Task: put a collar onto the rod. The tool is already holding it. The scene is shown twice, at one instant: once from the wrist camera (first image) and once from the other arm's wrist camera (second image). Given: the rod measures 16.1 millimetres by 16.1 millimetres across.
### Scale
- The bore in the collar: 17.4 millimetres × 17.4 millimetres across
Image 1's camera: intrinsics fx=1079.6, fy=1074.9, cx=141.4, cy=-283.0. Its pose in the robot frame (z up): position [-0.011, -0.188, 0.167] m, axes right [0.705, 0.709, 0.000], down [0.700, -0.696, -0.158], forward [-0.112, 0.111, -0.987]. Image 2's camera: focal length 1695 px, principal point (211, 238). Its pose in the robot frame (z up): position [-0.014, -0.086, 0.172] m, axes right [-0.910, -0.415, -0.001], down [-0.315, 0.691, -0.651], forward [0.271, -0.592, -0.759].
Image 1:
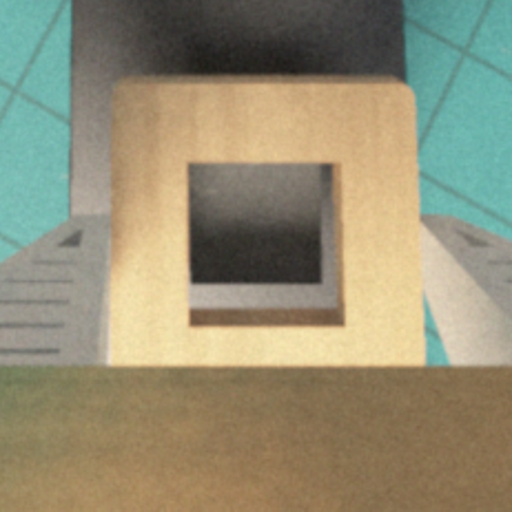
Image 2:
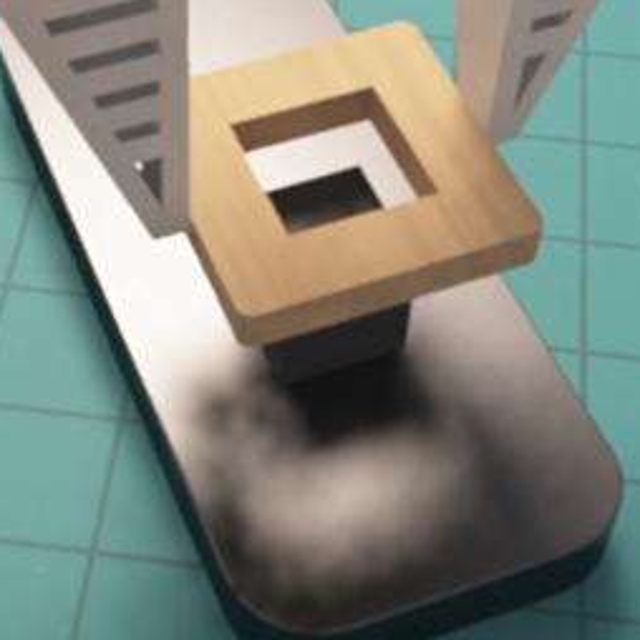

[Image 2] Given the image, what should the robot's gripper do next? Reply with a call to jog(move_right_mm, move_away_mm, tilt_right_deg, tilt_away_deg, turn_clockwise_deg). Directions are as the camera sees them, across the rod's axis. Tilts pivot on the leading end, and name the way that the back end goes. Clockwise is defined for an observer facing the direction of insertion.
jog(-0.3, 0.3, 0, 0, 0)
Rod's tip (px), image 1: (255, 214)
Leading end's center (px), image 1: (260, 228)
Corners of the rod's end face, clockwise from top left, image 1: (189, 146), (319, 146), (322, 284), (190, 284)
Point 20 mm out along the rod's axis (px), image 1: (275, 271)
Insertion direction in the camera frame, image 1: [0.00, 0.16, 0.99]
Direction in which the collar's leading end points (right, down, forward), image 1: [0.00, 0.16, 0.99]
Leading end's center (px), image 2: (329, 192)
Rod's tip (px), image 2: (323, 230)
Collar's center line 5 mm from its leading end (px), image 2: (331, 161)
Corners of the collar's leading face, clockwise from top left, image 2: (131, 127), (405, 54), (542, 262), (240, 353)
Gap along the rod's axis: 6.8 mm
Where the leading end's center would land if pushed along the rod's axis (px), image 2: (326, 232)
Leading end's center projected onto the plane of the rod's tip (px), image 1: (254, 211)
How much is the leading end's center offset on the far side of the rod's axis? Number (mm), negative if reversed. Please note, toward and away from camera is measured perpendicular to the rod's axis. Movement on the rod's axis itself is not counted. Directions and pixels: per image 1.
-0.4
